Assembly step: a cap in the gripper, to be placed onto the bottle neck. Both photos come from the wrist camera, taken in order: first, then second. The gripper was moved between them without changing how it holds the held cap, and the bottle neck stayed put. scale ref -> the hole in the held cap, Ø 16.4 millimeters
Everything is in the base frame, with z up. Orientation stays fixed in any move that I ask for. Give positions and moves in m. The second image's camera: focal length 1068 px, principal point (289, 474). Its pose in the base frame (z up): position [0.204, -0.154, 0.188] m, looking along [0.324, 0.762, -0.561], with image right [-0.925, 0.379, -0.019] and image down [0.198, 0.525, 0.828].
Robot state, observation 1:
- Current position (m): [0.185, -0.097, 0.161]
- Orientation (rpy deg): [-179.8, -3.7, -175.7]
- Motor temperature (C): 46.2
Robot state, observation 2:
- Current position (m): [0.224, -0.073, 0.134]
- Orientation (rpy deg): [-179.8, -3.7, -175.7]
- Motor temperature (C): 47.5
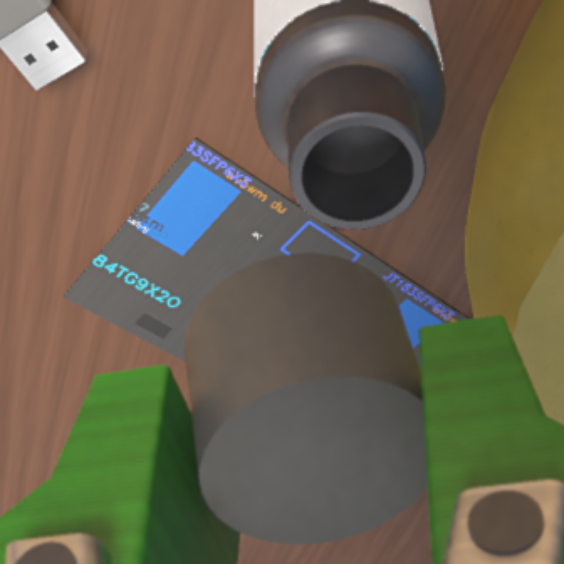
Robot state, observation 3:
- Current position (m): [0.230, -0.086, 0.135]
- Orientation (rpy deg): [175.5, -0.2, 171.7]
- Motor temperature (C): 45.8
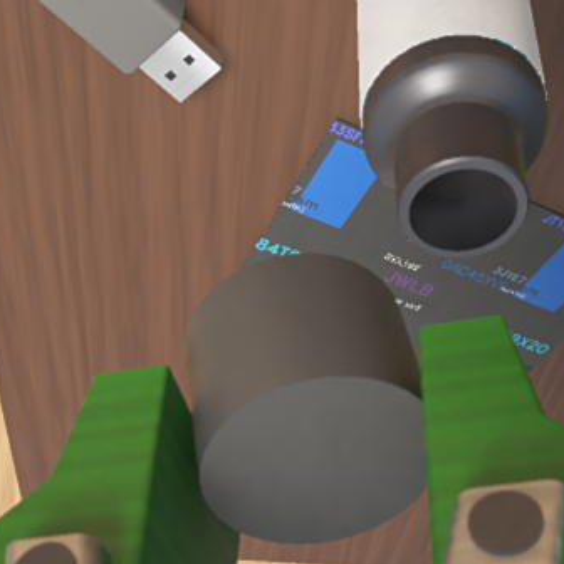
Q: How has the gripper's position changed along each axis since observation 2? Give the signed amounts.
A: [0.006, -0.013, 0.001]
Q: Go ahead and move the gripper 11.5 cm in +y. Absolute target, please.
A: [0.230, 0.029, 0.135]
